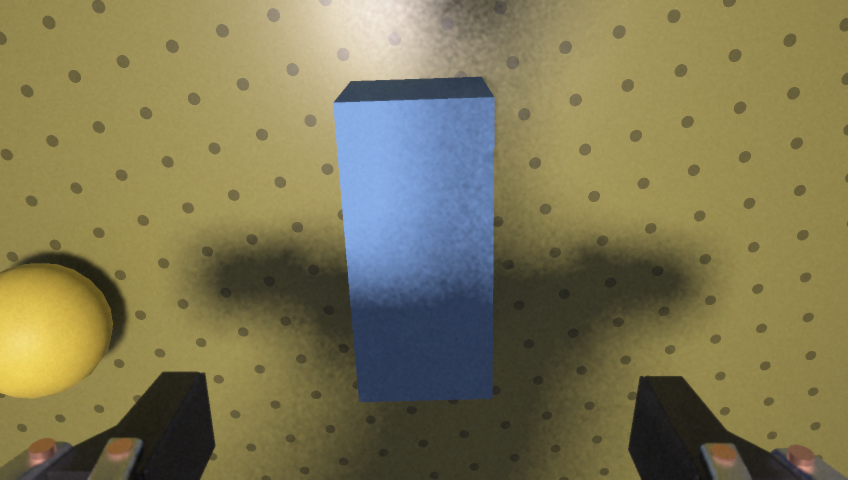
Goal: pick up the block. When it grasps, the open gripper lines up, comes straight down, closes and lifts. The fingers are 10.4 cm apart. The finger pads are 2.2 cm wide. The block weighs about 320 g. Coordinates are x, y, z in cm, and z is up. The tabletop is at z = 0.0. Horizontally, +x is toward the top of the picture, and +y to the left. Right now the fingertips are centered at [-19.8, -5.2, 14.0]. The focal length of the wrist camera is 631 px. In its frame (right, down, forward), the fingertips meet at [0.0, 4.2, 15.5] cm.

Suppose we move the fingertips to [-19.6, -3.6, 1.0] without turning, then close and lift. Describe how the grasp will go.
It's held firmly, and lifts cleanly.

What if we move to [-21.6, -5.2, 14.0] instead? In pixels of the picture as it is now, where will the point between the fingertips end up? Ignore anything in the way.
[422, 468]

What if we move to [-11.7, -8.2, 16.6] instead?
[604, 93]
